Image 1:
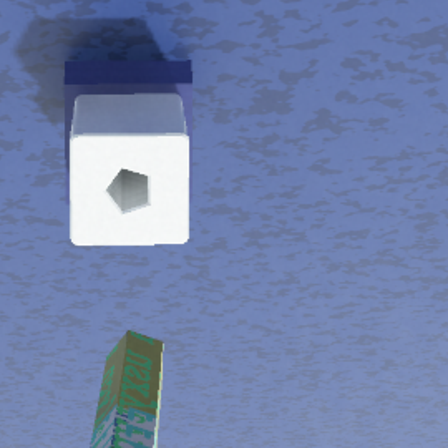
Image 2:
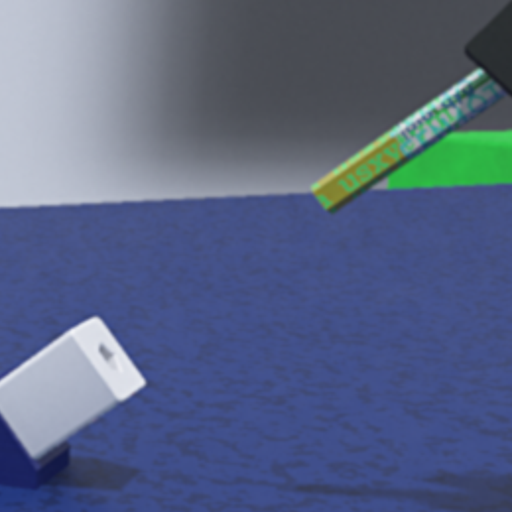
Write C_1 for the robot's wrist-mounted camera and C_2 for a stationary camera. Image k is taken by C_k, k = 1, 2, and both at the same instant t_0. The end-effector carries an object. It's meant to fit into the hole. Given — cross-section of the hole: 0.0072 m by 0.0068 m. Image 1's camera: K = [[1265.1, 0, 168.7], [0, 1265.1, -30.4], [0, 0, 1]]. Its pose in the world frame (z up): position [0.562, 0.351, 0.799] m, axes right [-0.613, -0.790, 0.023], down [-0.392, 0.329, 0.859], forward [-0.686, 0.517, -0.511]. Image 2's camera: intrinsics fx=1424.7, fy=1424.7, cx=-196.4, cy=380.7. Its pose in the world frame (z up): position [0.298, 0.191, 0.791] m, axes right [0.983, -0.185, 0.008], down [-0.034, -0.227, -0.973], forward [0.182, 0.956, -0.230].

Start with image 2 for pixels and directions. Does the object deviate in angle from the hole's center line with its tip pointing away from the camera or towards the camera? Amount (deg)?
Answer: towards, 4°
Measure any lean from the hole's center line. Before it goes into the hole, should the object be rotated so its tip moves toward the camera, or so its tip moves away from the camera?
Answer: It should be rotated so its tip moves away from the camera.
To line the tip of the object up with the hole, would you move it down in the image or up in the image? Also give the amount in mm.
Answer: down, 1 mm
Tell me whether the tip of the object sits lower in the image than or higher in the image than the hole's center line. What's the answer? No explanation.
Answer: higher
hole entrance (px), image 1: (129, 190)
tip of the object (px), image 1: (137, 357)
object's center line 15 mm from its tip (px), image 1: (128, 425)
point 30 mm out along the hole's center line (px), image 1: (130, 266)
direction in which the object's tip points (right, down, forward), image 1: [0.04, -0.16, 0.99]
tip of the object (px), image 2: (321, 200)
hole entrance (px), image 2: (109, 357)
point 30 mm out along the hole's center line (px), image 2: (226, 276)
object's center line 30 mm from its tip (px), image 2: (463, 102)
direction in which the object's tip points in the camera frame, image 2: [-0.71, 0.55, 0.44]
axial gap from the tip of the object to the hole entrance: 53 mm
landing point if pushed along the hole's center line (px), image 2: (105, 352)
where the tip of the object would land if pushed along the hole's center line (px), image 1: (133, 198)
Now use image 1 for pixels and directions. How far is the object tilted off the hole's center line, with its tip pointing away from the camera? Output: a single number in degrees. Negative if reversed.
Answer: 0
